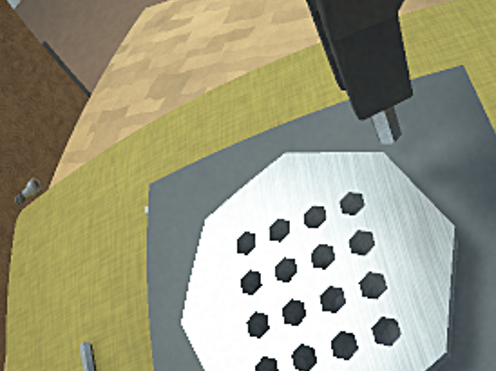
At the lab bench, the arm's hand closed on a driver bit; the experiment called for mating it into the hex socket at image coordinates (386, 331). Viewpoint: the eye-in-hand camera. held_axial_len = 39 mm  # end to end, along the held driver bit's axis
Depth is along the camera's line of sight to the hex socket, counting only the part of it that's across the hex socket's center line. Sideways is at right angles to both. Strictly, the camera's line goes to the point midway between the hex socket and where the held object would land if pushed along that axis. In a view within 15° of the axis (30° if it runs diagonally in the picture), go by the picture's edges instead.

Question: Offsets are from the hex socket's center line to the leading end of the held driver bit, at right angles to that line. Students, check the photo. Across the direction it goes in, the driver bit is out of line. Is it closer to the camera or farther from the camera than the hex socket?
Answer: Farther
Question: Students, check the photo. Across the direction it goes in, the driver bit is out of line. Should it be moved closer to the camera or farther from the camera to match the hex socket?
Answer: Closer
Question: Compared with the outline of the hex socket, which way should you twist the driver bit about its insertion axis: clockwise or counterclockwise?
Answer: Twist it clockwise.
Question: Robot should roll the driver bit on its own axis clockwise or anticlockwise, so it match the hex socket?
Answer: clockwise
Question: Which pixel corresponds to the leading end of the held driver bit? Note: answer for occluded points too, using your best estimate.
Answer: x=389, y=136
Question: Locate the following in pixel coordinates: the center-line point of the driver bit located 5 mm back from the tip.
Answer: x=385, y=125
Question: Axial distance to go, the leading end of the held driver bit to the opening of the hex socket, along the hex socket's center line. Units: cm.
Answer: 0.6 cm
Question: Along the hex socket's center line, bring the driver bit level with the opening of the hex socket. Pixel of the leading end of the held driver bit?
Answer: x=393, y=147
